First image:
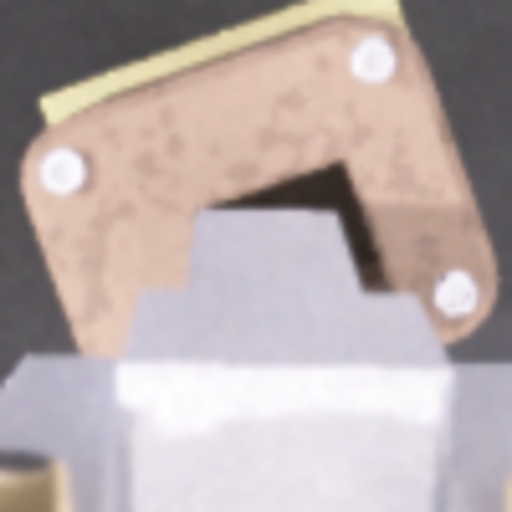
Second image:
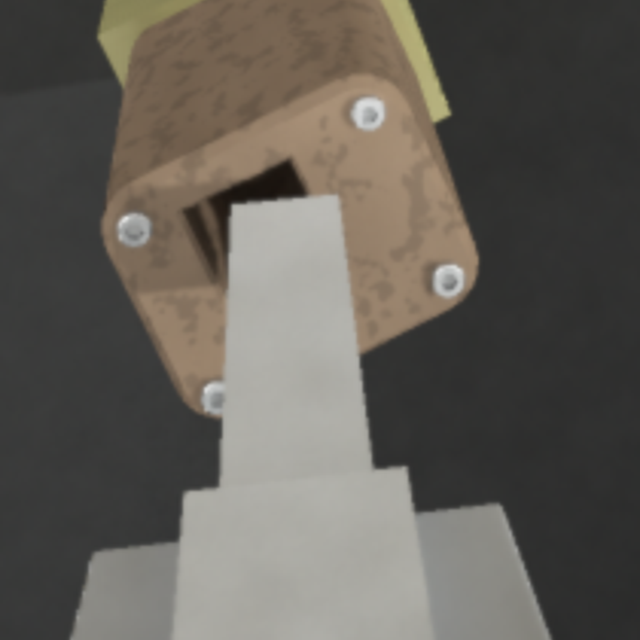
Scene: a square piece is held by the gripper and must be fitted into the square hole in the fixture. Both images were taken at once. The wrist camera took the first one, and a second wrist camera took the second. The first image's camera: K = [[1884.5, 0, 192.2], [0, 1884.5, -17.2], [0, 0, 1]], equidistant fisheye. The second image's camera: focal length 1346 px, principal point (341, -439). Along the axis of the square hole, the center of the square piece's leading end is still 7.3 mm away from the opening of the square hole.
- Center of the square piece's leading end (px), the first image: (264, 278)
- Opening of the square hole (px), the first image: (298, 255)
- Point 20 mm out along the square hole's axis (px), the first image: (300, 281)
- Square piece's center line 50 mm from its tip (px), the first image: (272, 390)
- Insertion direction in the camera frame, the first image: [0.05, 0.01, 1.00]
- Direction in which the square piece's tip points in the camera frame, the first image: [0.02, -0.03, 1.00]
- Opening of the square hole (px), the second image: (261, 238)
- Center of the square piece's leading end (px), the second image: (288, 252)
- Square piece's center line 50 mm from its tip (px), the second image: (300, 505)
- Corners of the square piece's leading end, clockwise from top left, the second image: (231, 205), (338, 194), (346, 300), (239, 311)
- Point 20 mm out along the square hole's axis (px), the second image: (265, 322)
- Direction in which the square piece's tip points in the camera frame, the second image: [-0.06, 0.00, 1.00]
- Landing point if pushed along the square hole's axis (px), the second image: (286, 224)
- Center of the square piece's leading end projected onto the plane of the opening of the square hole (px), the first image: (265, 268)
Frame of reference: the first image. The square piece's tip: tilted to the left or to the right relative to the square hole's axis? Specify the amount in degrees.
Left, 1°
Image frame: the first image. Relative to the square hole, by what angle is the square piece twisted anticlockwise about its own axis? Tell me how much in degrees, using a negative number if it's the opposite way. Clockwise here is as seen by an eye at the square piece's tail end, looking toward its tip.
-21
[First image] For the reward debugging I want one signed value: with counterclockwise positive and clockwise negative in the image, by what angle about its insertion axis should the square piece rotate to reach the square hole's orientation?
21°
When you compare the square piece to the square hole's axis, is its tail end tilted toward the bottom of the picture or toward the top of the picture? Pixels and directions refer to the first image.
Down
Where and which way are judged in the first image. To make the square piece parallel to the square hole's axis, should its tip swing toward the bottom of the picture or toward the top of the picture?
Down
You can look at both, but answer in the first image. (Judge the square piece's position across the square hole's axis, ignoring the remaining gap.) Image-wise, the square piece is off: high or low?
Low
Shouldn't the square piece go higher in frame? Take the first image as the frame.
Yes
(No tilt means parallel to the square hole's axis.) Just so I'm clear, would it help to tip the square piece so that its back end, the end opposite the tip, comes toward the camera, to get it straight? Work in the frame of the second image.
No
